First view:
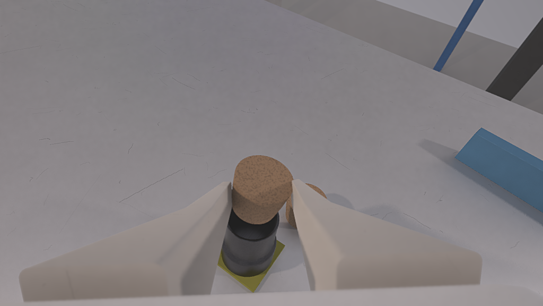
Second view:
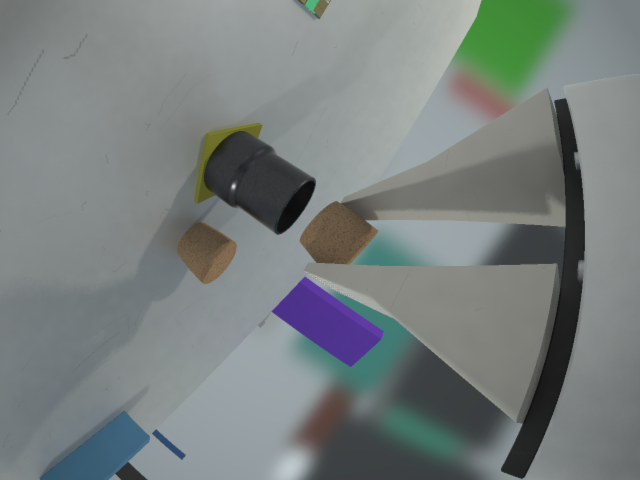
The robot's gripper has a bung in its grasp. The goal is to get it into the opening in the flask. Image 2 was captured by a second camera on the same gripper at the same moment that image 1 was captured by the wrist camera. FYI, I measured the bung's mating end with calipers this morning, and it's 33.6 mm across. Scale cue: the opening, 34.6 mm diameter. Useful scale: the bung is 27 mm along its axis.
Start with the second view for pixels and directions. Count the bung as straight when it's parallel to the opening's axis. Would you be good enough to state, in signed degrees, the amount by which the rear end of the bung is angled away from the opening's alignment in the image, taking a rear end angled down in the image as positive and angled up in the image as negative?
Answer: +8°
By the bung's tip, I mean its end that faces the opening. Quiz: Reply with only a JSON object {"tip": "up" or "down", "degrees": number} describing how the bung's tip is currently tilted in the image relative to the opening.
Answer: {"tip": "up", "degrees": 8}
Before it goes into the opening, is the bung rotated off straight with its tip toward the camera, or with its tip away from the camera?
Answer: It's rotated with its tip away from the camera.
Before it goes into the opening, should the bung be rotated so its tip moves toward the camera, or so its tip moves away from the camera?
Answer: It should be rotated so its tip moves toward the camera.
